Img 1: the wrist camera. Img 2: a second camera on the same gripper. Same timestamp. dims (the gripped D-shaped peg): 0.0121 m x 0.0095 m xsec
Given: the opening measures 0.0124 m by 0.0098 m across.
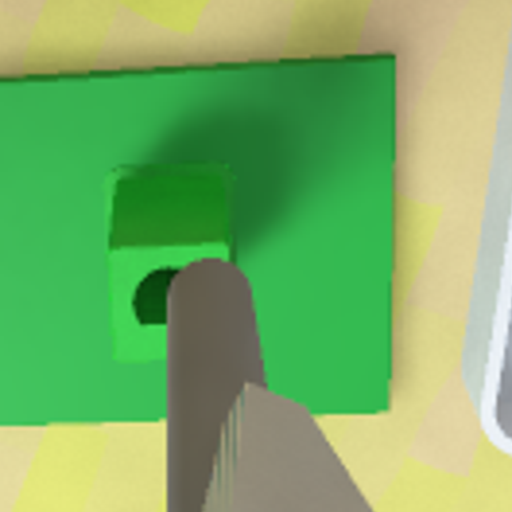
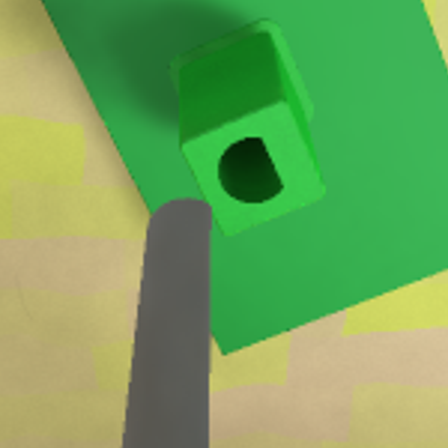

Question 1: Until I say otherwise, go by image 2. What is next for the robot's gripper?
Turn the gripped D-shaped peg 27.2° counterclockwise, as seen from its rear end. Move the gripped D-shaped peg 11.5 mm right and 2.2 mm away from the camera. Then guide it straight in.
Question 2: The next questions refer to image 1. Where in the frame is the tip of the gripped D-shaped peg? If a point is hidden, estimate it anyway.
(209, 297)
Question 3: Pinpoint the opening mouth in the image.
(170, 303)
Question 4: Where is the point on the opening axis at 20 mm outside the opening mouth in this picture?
(171, 348)
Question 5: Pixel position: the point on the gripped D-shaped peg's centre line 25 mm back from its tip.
(214, 356)
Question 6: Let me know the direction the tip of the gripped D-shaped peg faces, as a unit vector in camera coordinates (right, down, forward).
[0.10, -0.37, 0.92]
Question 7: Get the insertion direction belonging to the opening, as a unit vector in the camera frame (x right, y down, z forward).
[0.09, -0.40, 0.91]
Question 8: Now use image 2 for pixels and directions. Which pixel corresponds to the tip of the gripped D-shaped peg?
(186, 232)
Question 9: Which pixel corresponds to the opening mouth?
(253, 170)
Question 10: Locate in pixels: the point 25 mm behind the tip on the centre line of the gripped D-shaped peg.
(182, 317)
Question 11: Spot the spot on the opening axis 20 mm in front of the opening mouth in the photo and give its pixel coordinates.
(261, 221)
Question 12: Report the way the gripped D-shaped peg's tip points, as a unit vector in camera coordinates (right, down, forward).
[0.04, -0.45, 0.89]
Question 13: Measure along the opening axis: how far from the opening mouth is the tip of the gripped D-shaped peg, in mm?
26.3 mm
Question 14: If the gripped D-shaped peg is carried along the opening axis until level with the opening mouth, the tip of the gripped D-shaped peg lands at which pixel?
(185, 164)
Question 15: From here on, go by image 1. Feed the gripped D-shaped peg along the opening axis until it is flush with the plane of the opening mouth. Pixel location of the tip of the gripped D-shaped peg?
(205, 241)
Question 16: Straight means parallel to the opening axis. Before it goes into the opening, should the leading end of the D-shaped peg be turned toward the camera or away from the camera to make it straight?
toward
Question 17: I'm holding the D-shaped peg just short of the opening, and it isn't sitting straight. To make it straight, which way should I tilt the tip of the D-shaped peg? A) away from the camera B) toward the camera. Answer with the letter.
B
